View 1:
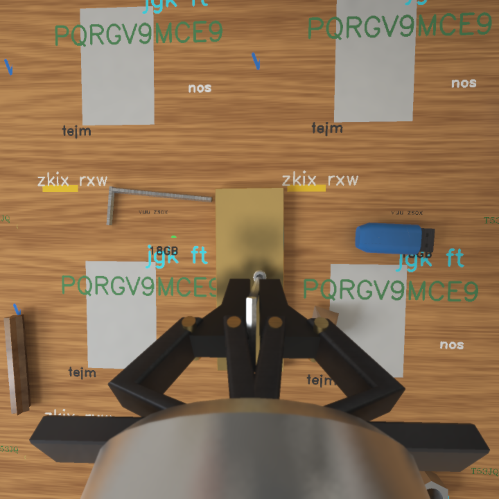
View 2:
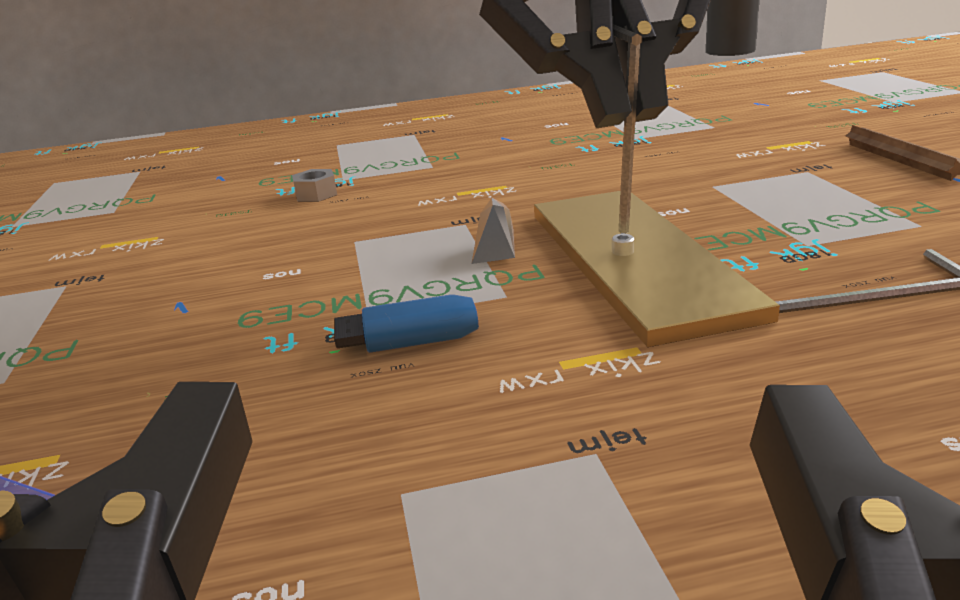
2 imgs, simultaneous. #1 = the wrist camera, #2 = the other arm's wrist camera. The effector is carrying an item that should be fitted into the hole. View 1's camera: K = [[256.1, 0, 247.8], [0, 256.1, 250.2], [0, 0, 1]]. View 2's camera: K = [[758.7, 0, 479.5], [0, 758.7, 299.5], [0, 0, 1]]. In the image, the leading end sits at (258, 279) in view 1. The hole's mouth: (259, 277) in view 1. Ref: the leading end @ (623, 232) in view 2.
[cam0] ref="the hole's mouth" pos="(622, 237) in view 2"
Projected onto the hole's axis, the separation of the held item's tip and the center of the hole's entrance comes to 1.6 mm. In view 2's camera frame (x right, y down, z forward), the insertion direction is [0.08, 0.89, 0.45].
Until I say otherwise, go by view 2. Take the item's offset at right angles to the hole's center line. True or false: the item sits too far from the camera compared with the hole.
True

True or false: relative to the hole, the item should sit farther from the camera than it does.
False

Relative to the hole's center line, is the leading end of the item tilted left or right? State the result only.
Left

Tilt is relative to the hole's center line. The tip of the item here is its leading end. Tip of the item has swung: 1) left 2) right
1

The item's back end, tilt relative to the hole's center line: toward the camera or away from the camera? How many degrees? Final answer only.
1° toward

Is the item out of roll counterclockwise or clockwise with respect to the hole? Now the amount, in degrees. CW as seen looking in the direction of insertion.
Unclear from this view: probably between 29° clockwise and 9° counterclockwise. A closer look or another angle would help.
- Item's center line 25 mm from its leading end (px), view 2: (627, 163)
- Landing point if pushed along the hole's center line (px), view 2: (623, 236)
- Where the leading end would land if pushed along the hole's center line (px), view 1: (258, 279)

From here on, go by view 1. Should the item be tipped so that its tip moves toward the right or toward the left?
Its tip should move toward the left.

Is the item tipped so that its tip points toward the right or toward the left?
Its tip points toward the right.
